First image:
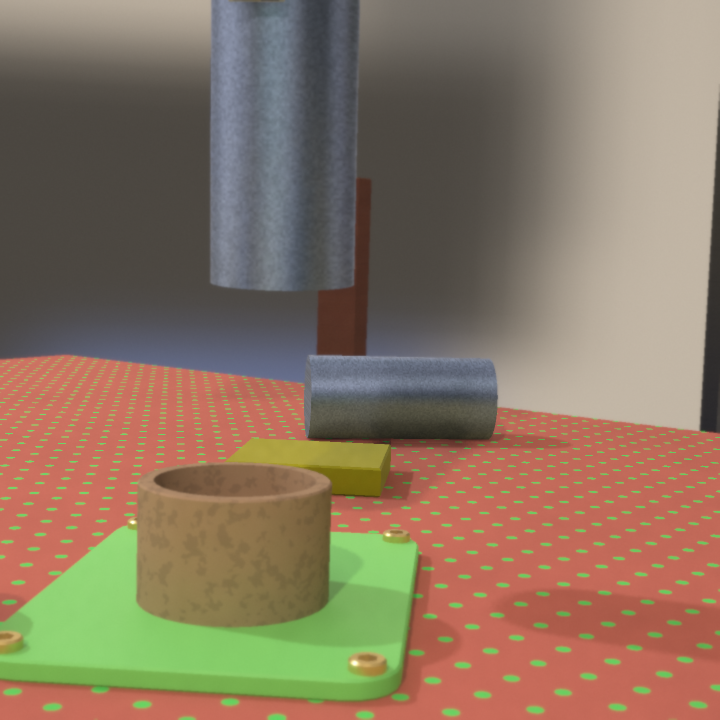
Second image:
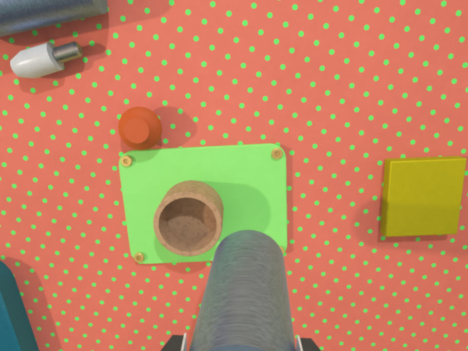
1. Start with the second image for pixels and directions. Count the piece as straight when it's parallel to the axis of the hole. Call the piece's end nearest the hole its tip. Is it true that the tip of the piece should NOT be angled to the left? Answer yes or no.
no
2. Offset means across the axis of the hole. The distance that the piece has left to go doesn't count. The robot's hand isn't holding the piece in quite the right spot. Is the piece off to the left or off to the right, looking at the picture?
It's off to the right.
